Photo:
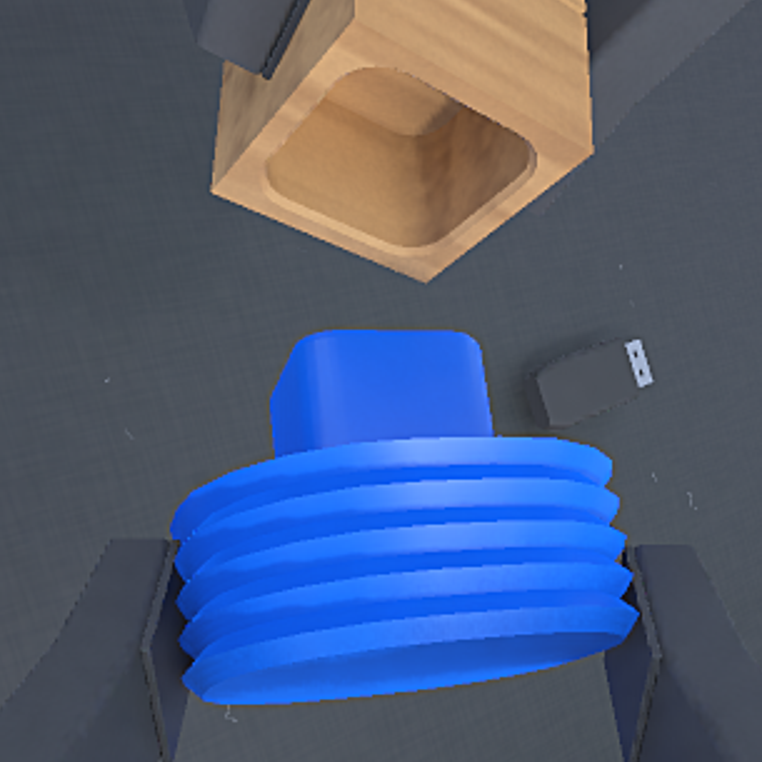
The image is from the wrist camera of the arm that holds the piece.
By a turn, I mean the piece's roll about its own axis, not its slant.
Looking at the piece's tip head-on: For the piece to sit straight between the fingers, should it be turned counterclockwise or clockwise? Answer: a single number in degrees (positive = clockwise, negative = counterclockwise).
17.1

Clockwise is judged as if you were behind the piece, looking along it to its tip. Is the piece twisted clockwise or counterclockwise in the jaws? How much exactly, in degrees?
Clockwise, 17.1°

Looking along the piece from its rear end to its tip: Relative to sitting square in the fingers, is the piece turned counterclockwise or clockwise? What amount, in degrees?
Clockwise, 17.1°
